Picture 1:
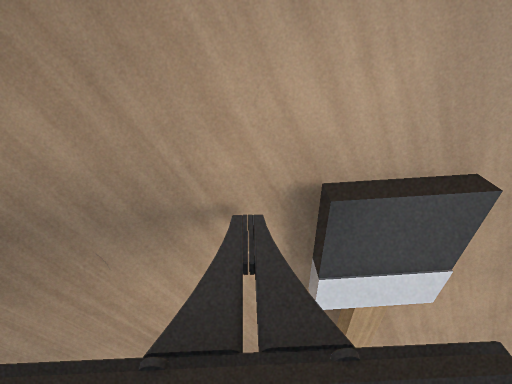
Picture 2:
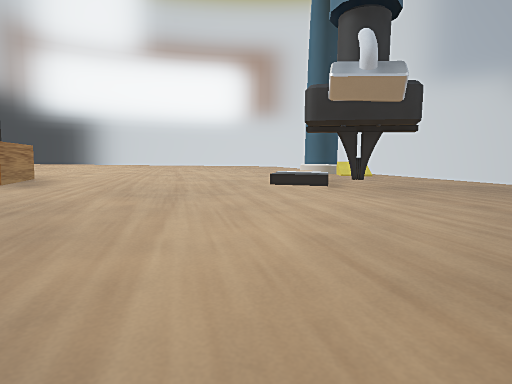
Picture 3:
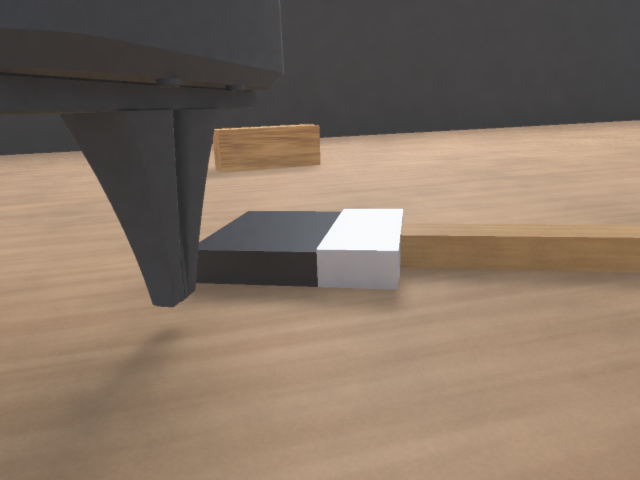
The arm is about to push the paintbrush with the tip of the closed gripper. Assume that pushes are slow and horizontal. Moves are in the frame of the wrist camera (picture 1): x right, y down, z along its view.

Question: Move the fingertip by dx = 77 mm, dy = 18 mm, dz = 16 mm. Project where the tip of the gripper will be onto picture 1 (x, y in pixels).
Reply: (413, 253)

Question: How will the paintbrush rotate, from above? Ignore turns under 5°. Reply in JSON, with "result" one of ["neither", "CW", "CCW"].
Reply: {"result": "CW"}
